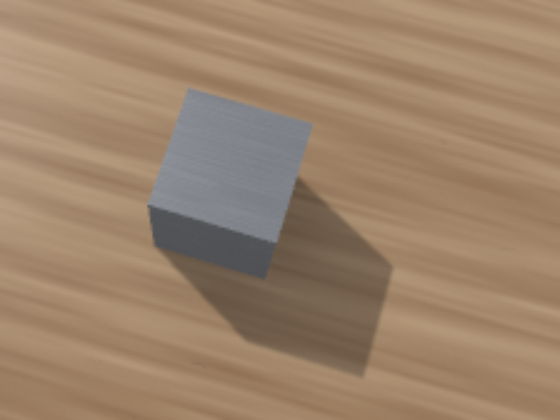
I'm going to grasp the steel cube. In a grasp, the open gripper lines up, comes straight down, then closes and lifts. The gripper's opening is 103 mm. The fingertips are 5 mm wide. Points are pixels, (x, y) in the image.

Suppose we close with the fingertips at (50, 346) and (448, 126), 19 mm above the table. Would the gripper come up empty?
Yes.
